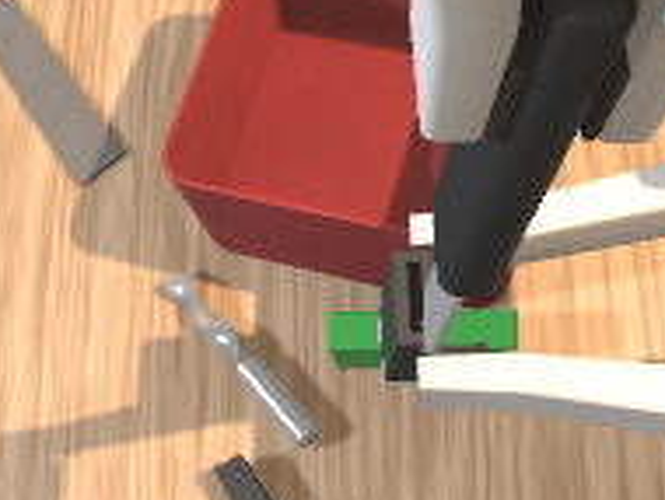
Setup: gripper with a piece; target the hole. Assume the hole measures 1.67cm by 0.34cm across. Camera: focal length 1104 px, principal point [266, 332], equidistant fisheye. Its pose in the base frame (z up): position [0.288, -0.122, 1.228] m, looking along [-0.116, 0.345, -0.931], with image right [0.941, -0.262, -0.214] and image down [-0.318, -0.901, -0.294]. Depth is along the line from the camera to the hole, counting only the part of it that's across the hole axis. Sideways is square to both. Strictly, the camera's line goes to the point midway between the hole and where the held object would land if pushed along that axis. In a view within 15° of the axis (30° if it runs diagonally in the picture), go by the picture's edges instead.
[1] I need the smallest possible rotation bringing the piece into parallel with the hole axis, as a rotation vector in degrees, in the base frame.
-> [0, 0, 0]
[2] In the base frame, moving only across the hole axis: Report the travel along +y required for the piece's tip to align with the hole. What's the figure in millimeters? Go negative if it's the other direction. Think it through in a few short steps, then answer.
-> Move right ≈ -4.9 mm, along [0.77, -0.61, -0.19]
Move to the far side ≈ 12.1 mm, along [0.61, 0.79, -0.10]
y: -4.9 × -0.61 + 12.1 × 0.79 = 12.5 mm
Answer: 12.5
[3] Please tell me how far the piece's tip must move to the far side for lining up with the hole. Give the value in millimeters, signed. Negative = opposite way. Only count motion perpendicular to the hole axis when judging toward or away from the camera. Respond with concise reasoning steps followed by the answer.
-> Tip at [424, 335], hole at [415, 297]
Gap along the axis ≈ 11.5 mm
Pushed straight in, it lands at [417, 351]
Its miss has a component of 50.3 px to the near side
Scale that way ≈ 4.16 px/mm
Offset = 50.3 / 4.16 = 12.1 mm
Answer: 12.1
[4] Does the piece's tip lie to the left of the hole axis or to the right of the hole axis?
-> right
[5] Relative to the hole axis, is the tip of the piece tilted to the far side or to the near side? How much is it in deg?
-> 0°
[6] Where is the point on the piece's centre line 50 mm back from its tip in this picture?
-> [464, 241]
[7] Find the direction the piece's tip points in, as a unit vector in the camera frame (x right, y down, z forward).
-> [0.00, 0.32, 0.95]
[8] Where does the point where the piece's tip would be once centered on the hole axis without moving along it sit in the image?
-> [422, 278]
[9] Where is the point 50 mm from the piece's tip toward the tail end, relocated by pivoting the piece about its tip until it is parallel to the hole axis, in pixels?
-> [464, 241]
